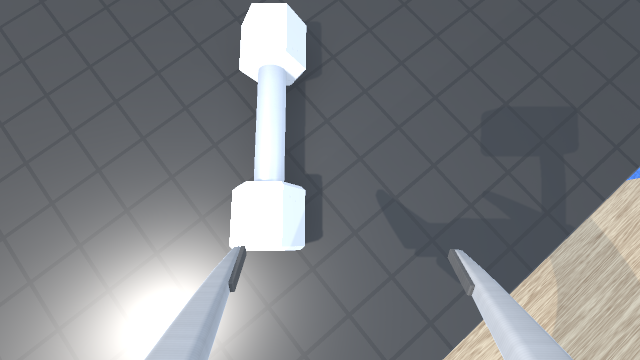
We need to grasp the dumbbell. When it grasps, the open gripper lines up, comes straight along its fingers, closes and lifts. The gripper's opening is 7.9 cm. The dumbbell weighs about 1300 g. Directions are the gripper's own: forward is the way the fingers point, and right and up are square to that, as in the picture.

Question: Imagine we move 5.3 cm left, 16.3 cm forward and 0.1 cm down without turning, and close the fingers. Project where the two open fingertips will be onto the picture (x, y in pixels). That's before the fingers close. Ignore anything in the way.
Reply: (227, 122) and (317, 124)

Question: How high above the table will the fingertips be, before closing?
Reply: 1.4 cm

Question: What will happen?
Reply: It's held firmly, and lifts cleanly.
